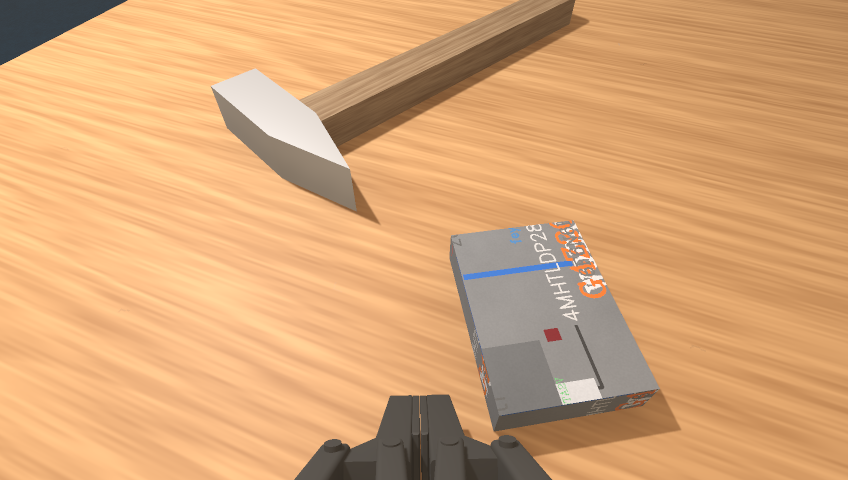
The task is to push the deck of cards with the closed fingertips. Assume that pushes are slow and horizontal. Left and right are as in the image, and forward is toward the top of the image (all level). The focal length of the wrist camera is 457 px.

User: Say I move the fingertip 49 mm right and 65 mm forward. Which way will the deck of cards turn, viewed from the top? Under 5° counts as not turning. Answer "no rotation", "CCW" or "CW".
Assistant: CW

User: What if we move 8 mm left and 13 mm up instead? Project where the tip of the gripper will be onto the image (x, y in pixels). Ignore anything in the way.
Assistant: (397, 405)

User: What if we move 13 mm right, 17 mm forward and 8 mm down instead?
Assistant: (452, 381)
